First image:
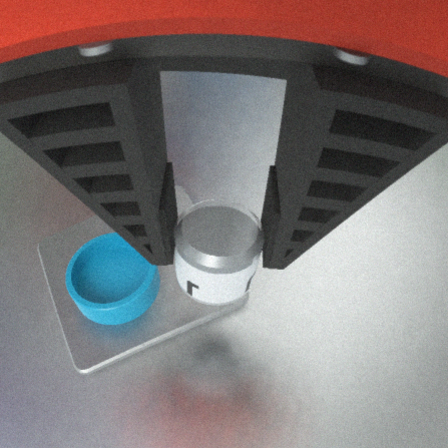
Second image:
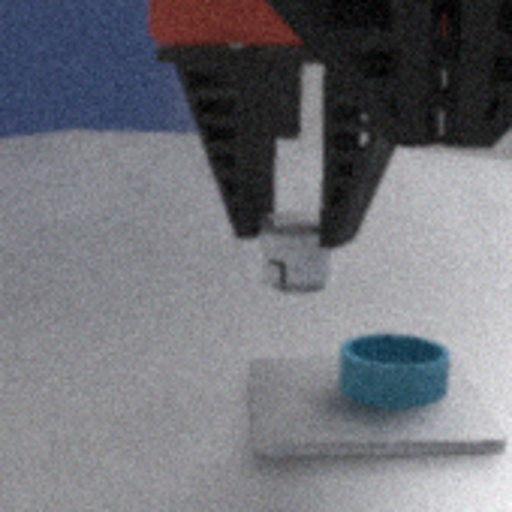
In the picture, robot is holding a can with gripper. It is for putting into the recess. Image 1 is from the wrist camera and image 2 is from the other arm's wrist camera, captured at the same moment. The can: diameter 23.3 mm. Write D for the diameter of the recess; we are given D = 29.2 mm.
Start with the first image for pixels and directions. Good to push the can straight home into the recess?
Not yet. Swing the can's rear end 3 degrees left, pivoting on its leading end. Move the can 33.3 mm left and 21.0 mm away from the camera. Then guide it straight in.
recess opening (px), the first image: (109, 268)
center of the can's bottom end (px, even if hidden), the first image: (214, 275)
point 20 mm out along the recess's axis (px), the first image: (94, 233)
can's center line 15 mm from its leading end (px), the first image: (218, 245)
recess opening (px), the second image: (395, 349)
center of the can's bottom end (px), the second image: (297, 286)
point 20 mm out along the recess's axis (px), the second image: (399, 285)
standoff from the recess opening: 12.4 mm
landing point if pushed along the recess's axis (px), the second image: (296, 323)
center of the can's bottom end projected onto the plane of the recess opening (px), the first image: (214, 295)
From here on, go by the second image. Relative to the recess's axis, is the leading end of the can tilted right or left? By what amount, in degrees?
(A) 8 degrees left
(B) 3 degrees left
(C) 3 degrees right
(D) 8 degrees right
C
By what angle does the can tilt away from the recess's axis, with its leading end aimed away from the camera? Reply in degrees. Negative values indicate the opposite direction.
-1
